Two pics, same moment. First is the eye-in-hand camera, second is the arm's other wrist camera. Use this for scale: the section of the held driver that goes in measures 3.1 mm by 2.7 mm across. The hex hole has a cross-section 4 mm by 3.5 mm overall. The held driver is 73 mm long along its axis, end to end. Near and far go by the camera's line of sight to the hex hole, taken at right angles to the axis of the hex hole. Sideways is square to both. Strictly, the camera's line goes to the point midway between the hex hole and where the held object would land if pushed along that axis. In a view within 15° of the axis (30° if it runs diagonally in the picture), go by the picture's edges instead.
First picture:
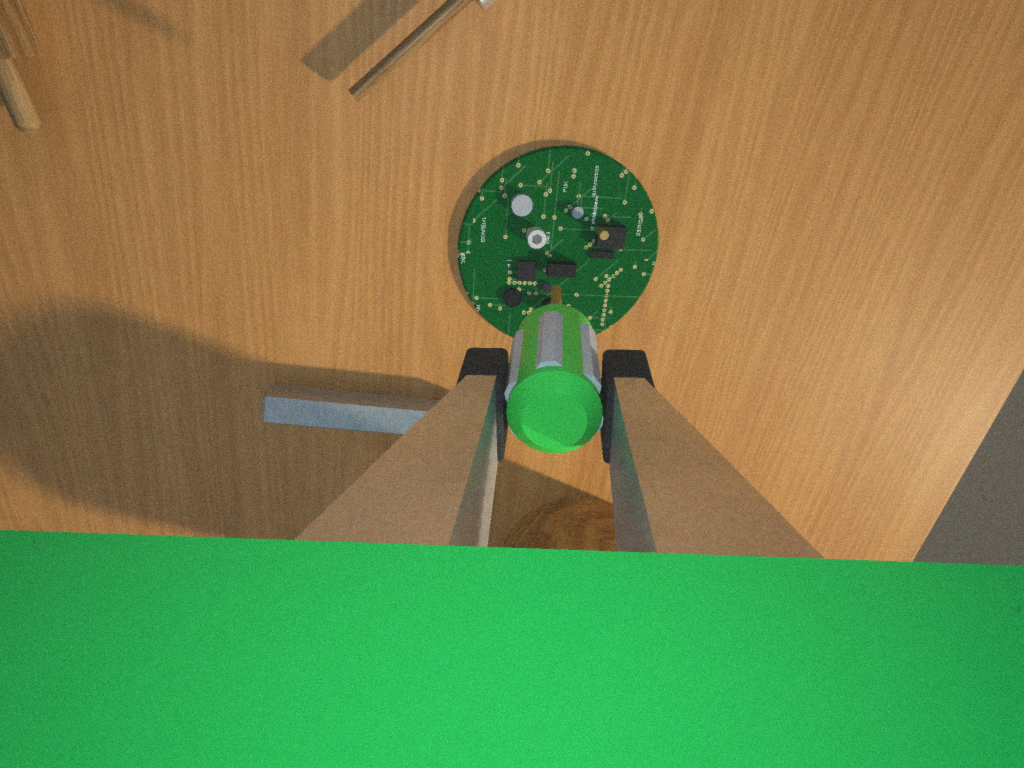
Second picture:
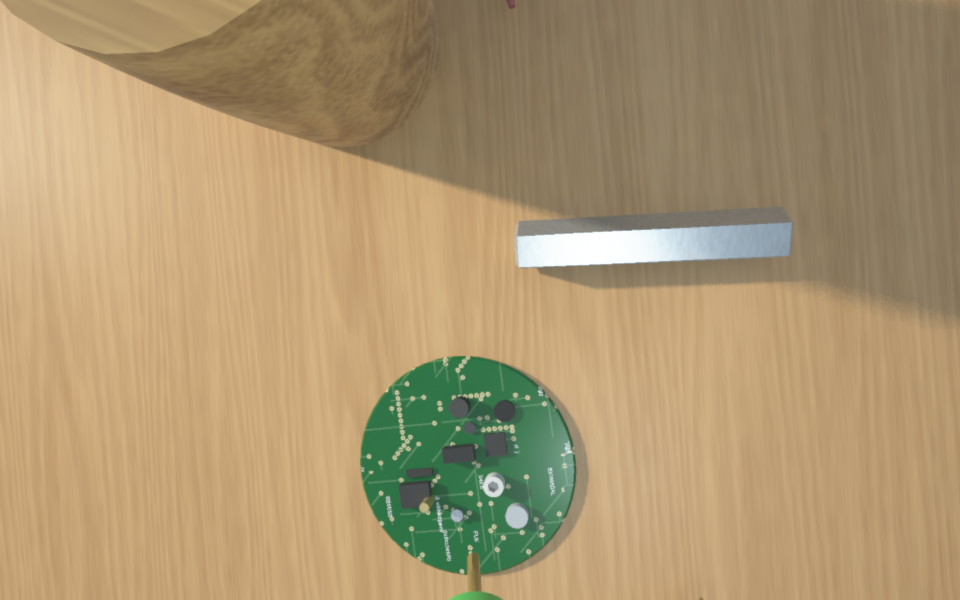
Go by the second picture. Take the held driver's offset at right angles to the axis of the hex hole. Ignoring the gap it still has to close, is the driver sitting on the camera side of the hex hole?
Yes
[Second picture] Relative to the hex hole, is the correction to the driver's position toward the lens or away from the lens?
Away from the lens
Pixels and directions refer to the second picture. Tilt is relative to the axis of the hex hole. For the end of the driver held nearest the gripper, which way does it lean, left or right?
right
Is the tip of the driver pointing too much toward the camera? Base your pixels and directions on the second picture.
No
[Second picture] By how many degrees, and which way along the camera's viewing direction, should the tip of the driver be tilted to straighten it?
5° toward the camera
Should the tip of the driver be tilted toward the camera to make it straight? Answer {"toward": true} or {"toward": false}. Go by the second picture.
{"toward": true}
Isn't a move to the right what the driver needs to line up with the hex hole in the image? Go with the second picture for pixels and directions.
No
